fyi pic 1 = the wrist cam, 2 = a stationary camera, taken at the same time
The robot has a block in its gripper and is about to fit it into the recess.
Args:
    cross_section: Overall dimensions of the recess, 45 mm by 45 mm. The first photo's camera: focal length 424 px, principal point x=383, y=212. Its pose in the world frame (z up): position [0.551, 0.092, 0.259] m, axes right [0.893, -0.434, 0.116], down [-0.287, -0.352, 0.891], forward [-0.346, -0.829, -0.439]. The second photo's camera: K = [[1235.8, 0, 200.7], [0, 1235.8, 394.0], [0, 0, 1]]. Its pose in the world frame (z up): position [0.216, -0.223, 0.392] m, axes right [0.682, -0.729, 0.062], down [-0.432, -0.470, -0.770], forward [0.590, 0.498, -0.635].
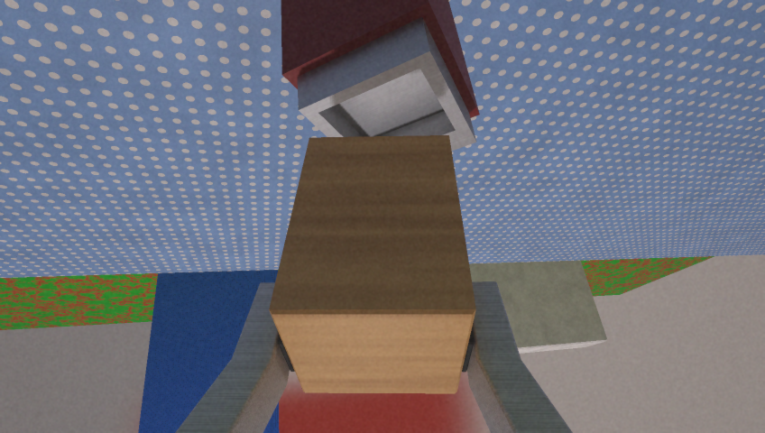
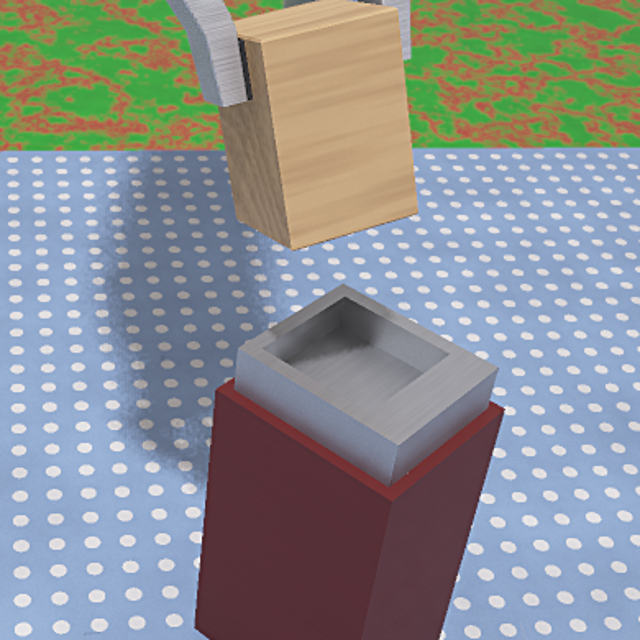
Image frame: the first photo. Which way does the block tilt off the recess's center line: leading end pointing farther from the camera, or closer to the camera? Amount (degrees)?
farther, 19°
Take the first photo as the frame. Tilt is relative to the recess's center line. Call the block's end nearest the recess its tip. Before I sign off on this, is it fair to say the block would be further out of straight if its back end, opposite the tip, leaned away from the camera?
No
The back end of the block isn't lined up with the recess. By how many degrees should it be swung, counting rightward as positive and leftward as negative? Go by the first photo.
+6°
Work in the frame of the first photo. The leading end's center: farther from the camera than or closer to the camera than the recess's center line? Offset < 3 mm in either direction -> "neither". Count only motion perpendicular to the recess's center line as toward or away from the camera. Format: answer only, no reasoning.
closer
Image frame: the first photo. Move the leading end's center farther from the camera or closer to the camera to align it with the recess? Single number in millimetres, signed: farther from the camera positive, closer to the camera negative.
19.3
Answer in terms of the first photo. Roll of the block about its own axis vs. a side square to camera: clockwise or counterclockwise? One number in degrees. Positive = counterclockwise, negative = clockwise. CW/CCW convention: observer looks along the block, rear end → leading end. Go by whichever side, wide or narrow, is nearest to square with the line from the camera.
3
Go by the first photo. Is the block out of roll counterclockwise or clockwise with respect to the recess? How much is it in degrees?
clockwise, 25°
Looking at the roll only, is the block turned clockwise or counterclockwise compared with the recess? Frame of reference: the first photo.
clockwise
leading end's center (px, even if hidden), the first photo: x=381, y=186
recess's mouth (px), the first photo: x=390, y=122
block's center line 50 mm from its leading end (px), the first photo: x=377, y=312
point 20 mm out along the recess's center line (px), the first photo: x=396, y=160
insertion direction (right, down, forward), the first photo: [-0.12, -0.89, 0.44]
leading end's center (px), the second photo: x=324, y=217
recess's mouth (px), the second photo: x=356, y=351
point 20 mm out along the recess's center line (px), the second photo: x=365, y=302
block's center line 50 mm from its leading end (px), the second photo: x=303, y=61
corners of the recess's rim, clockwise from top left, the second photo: x=262, y=348, x=344, y=296, x=450, y=354, x=369, y=413
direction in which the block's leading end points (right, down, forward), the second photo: [0.17, 0.89, 0.42]
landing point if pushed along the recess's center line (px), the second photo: x=309, y=323
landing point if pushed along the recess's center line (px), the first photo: x=369, y=94
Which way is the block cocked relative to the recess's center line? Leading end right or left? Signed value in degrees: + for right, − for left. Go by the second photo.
16
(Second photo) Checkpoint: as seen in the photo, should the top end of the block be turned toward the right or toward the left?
right
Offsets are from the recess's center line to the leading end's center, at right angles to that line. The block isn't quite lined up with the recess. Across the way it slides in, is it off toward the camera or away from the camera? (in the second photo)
away
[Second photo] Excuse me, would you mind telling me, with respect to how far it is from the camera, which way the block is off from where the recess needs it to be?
Too far from the camera
